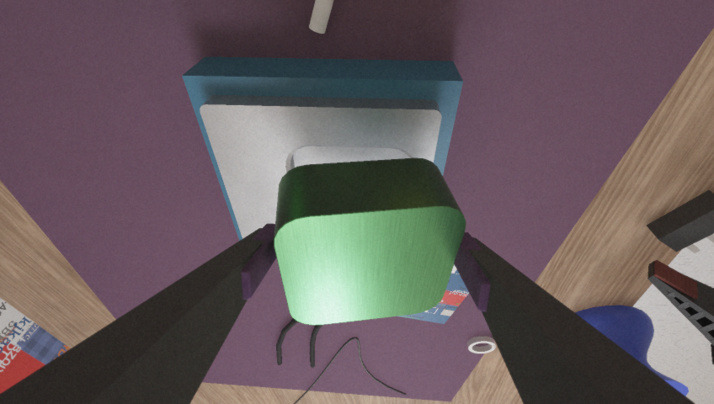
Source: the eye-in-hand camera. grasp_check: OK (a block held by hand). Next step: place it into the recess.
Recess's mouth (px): (351, 198)
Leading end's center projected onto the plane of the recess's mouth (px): (363, 169)
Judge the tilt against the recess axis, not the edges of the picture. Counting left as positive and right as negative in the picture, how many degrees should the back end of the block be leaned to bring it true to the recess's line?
10.1°
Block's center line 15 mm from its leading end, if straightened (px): (358, 251)
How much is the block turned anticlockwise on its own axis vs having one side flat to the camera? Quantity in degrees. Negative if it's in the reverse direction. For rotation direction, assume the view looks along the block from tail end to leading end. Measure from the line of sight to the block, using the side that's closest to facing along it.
-8.5
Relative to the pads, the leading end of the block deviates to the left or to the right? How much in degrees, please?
10.1 degrees left
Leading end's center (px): (360, 222)
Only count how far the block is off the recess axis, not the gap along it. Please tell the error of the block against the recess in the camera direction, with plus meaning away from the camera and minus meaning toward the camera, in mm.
-19.4 mm
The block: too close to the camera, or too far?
Too close
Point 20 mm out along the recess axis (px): (348, 225)
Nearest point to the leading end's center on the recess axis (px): (345, 252)
